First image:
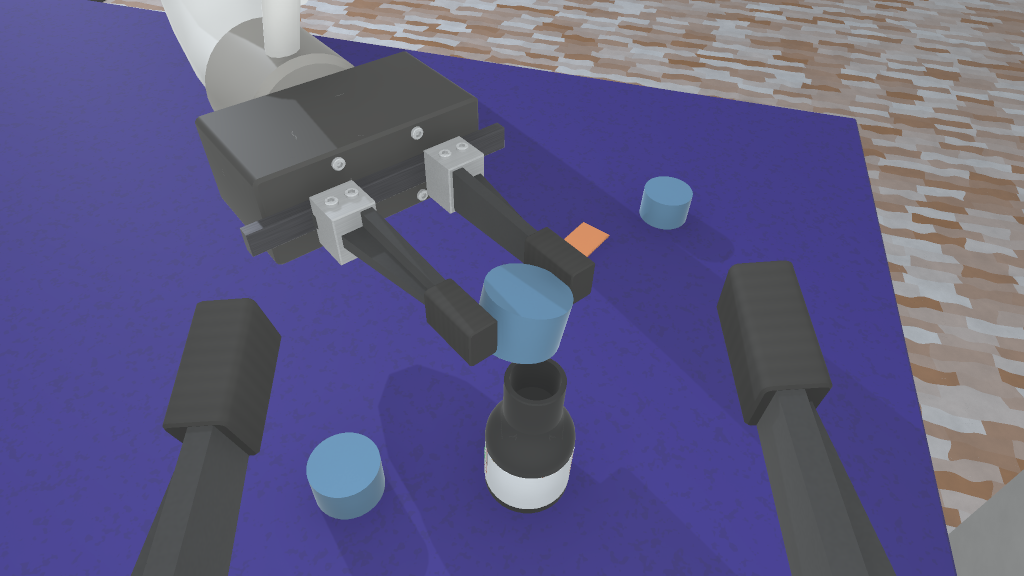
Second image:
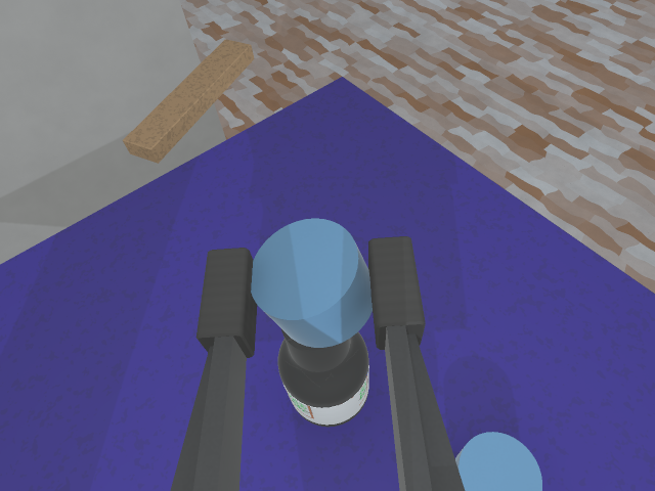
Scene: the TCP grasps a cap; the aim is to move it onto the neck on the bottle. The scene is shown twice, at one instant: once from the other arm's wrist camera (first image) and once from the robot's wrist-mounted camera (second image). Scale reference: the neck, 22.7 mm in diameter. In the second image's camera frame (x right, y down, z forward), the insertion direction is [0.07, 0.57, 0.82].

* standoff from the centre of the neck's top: 2.35 cm
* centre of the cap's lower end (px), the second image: [325, 298]
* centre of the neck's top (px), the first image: [535, 378]

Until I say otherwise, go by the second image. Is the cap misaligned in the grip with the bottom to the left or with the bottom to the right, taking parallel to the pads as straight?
right

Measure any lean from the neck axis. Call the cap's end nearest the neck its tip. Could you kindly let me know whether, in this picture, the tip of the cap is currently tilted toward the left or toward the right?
The tip is tilted toward the right.

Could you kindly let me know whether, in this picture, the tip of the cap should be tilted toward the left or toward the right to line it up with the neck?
The tip should be tilted toward the left.

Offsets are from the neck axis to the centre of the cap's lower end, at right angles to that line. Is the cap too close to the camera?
Yes.

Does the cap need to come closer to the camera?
No.
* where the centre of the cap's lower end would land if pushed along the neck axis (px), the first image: [514, 376]
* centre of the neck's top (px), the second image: [314, 319]
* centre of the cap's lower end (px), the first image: [516, 334]
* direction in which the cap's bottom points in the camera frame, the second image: [0.31, 0.53, 0.79]
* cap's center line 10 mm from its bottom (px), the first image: [523, 311]
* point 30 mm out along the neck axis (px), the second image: [303, 271]
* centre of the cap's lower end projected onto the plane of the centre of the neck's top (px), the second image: [331, 333]

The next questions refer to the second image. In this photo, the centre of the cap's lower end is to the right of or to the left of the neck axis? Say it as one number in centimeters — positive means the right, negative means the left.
0.46

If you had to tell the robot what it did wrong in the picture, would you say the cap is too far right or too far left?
I'd say it's too far right.
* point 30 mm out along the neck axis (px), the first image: [540, 323]
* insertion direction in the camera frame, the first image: [-0.04, 0.70, 0.71]

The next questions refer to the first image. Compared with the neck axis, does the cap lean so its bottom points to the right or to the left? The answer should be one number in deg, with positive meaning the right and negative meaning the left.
-9

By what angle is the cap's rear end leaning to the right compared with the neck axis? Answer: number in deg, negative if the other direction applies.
9
